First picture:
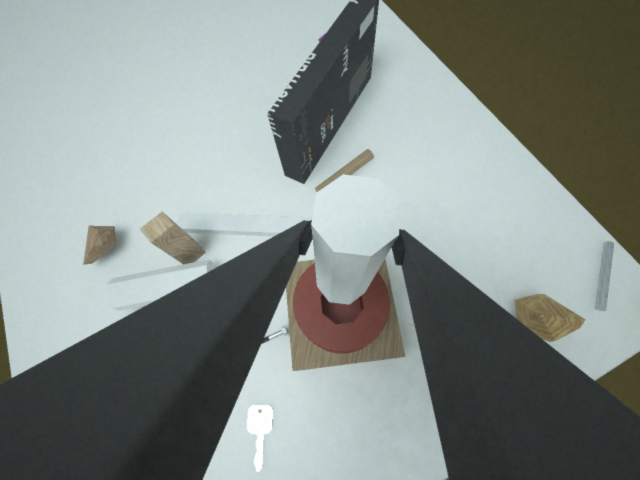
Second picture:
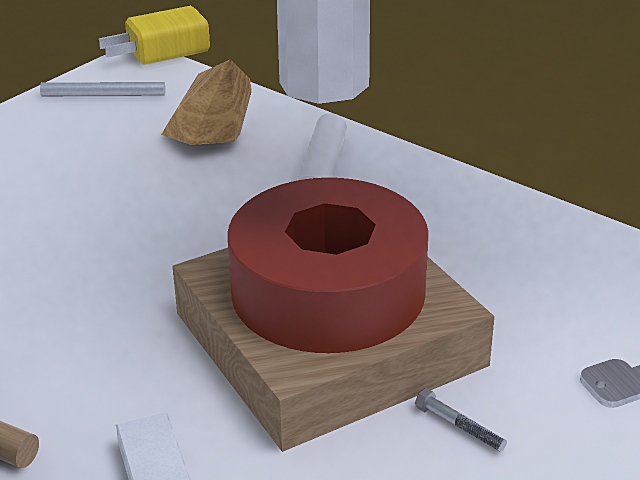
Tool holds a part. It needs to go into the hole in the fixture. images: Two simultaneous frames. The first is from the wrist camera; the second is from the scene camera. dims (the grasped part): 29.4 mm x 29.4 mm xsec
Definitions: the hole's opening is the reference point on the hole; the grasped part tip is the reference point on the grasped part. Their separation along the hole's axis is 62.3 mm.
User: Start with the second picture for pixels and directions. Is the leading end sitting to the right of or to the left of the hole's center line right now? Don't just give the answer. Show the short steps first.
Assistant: Leading end at (324, 84), hole at (330, 228)
Gap along the axis ≈ 62.3 mm
Pushed straight in, it lands at (325, 229)
Its miss has a component of 5.0 px to the left
Scale that way ≈ 2.6 px/mm
Offset = 5.0 / 2.6 = 1.9 mm
Answer: left
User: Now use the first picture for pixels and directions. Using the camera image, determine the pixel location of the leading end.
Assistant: (342, 279)
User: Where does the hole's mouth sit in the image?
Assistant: (341, 302)
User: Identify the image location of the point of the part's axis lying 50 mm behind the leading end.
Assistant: (347, 253)
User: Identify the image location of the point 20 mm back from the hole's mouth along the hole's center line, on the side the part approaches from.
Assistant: (341, 297)
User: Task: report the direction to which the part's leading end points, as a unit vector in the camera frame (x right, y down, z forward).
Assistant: [0.01, 0.35, 0.93]
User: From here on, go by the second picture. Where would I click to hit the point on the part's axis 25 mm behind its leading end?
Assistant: (323, 16)
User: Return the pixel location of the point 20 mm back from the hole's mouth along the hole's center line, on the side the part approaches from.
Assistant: (330, 184)
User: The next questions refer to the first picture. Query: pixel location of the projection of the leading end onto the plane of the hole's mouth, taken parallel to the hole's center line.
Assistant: (341, 299)
